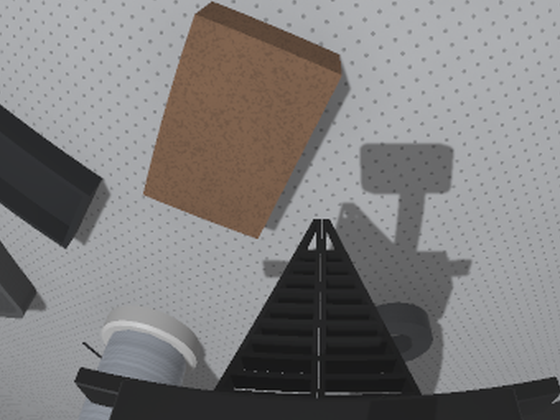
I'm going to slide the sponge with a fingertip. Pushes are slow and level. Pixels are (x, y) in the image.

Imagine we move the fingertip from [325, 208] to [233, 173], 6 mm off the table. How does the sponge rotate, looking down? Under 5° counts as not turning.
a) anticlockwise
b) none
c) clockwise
c
